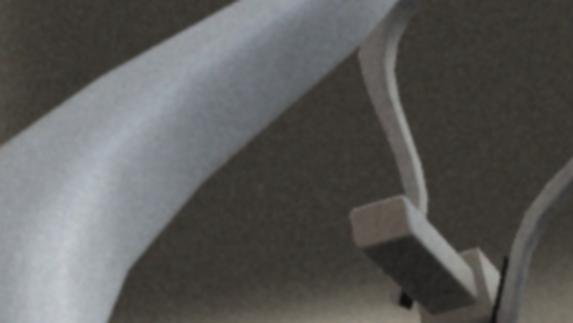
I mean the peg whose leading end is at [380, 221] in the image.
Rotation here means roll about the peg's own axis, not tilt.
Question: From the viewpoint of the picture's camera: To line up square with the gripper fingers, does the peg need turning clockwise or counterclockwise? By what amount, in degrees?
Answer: 28 degrees clockwise
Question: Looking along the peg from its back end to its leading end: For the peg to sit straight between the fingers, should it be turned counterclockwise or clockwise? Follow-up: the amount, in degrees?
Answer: 28 degrees counterclockwise
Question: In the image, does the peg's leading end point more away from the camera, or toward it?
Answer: Toward
